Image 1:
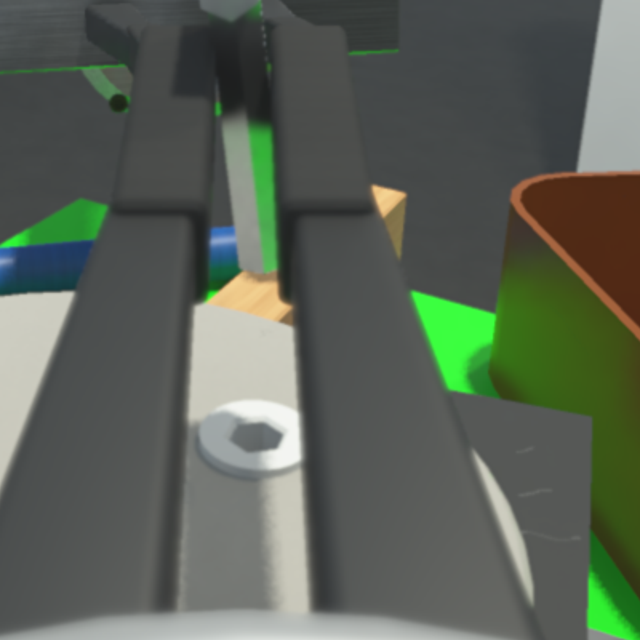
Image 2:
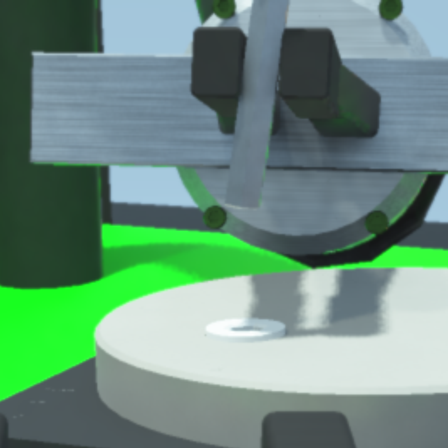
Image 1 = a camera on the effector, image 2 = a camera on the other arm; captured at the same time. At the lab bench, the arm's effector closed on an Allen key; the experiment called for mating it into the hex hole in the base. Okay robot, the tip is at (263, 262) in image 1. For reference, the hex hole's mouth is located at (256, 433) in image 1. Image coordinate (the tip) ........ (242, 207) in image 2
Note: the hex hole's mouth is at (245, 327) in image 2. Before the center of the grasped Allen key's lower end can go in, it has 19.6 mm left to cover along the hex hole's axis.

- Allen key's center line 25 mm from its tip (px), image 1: (239, 45)
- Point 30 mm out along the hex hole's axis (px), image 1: (271, 184)
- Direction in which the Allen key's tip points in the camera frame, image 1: [0.11, 0.92, 0.37]
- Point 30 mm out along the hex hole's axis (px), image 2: (242, 136)
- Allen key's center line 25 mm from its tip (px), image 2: (265, 39)
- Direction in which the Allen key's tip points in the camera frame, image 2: [-0.12, 0.95, 0.30]
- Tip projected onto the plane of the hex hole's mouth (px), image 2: (244, 331)
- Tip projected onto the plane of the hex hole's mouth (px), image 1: (254, 417)

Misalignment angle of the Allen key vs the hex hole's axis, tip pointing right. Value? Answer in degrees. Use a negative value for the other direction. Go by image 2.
-9.1

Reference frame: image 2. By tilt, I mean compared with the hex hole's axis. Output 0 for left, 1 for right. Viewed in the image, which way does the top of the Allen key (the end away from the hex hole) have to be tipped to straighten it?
0

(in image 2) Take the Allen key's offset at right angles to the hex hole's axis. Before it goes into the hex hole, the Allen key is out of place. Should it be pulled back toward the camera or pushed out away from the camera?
Pushed out

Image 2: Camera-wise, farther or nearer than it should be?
Nearer

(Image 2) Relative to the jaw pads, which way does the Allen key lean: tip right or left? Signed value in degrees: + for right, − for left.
-6.0

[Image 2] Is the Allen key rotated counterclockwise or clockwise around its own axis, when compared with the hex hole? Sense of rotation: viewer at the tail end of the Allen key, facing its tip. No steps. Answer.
Counterclockwise

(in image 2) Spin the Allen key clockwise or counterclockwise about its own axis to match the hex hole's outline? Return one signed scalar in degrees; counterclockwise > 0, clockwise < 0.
-16.4

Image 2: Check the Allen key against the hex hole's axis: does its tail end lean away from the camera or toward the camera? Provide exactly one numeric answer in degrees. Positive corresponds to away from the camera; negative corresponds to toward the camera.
1.9

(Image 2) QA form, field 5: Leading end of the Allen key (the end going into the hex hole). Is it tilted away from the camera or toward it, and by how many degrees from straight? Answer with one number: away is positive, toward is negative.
-1.9°

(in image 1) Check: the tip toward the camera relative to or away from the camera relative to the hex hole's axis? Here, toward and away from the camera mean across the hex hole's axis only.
Away

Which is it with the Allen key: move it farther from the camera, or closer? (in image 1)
Move it closer to the camera, 3 mm.
